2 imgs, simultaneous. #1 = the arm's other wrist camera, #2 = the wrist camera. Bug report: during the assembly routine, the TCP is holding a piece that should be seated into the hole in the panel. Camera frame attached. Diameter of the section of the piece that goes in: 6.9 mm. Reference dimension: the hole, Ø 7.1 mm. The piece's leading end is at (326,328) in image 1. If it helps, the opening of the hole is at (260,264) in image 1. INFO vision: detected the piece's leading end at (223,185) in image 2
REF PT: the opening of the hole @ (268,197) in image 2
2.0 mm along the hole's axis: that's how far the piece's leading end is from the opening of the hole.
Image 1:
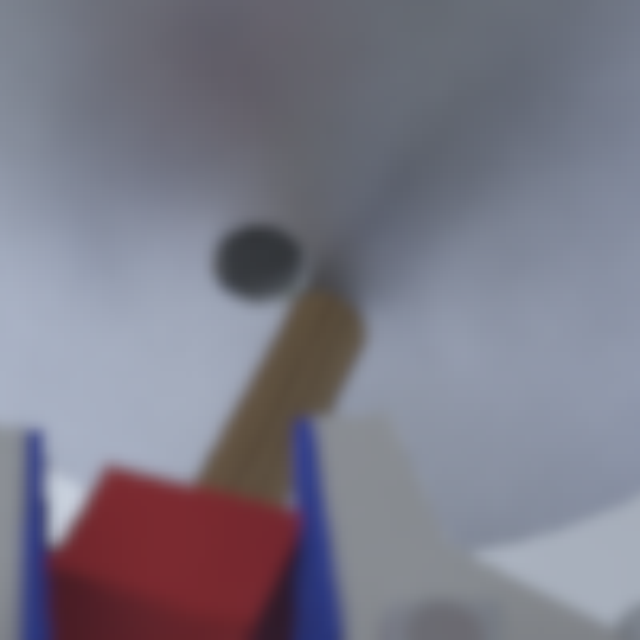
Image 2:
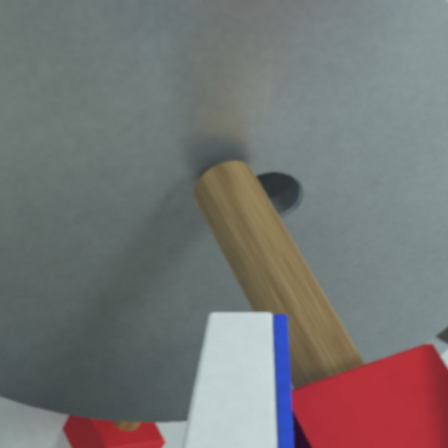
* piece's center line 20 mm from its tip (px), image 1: (247,480)
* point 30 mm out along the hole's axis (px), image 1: (247,518)
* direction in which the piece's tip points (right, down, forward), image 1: [0.37, -0.58, 0.72]
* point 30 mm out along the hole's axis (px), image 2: (311,431)
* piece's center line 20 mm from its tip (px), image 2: (303,329)
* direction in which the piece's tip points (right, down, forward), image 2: [-0.38, -0.78, 0.49]
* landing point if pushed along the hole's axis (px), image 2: (221,172)
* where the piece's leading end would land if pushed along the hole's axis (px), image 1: (326,313)
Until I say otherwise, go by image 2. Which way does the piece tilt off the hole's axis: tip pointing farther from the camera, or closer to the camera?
closer
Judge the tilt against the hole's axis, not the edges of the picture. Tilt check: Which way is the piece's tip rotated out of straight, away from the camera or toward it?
The tip is rotated 3° toward the camera.
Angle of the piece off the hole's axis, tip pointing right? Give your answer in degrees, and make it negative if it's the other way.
-16
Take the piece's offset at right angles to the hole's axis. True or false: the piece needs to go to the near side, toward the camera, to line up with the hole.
False
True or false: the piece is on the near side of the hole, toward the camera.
True
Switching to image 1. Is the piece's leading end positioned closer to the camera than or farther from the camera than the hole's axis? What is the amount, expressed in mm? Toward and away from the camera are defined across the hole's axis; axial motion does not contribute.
5 mm farther
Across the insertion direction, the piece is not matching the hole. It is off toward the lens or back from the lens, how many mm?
Back from the lens, 5 mm.
